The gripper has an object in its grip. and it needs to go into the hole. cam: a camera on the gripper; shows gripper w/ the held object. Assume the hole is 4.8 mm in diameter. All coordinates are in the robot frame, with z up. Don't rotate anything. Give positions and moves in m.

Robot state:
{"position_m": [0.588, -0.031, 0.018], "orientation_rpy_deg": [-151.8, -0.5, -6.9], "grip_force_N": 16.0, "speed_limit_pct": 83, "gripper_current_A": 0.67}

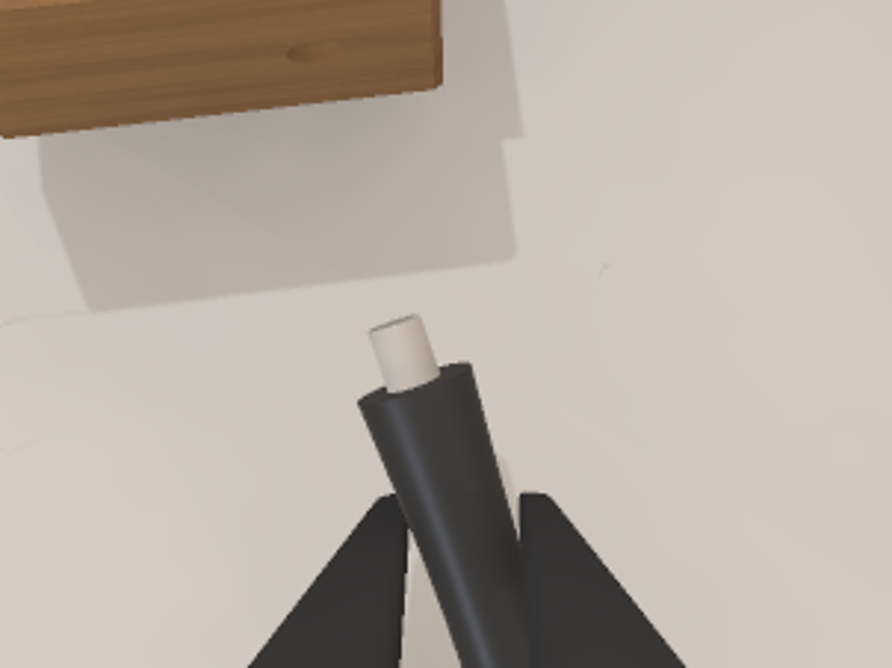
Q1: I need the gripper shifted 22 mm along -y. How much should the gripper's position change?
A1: [0.000, -0.022, 0.000]
